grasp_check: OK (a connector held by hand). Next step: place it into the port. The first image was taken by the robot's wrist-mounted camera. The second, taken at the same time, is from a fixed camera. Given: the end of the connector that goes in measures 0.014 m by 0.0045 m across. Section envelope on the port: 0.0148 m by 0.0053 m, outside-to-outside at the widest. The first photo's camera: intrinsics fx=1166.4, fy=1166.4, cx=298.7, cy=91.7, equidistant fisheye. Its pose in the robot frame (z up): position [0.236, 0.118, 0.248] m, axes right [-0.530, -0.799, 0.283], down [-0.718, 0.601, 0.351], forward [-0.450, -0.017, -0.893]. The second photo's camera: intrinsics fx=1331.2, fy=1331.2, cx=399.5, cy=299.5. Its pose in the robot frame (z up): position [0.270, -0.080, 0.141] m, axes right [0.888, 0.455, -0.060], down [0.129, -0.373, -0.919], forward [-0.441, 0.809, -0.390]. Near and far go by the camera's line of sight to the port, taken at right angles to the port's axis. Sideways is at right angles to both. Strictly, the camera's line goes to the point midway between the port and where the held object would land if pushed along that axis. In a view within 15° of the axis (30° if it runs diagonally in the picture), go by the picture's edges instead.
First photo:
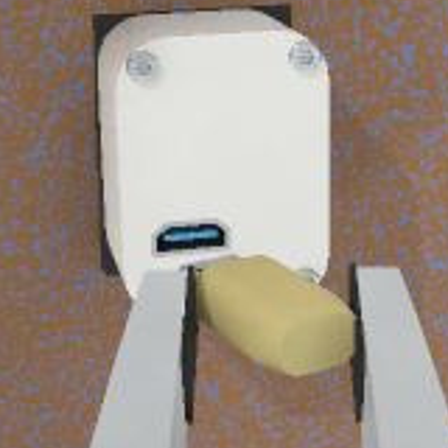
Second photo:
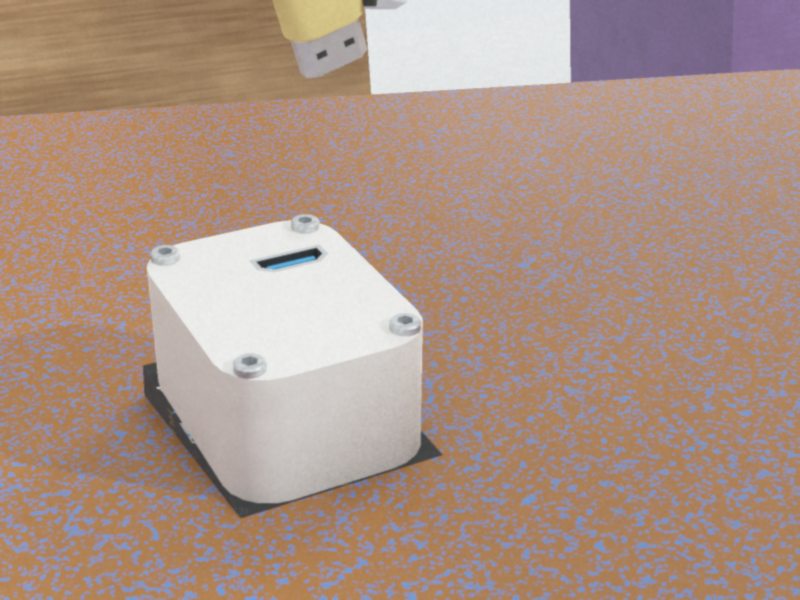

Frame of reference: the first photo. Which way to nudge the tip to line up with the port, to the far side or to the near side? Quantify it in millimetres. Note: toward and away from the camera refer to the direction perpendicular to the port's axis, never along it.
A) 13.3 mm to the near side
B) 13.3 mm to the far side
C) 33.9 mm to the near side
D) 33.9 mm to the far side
B

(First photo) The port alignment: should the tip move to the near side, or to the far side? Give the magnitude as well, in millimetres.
13.3 mm to the far side

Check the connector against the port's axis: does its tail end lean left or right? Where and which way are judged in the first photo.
Right
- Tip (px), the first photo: [208, 271]
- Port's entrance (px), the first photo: [191, 237]
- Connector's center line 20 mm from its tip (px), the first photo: [269, 310]
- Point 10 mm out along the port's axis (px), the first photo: [201, 253]
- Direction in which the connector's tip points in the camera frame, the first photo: [-0.53, -0.18, 0.83]
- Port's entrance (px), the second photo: [291, 259]
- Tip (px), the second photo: [336, 63]
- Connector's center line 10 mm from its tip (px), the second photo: [323, 18]
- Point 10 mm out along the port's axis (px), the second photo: [289, 219]
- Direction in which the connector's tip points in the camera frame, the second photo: [0.23, 0.77, 0.60]
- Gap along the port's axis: 48.2 mm
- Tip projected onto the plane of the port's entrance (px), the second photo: [340, 275]
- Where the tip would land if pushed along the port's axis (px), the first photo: [158, 187]
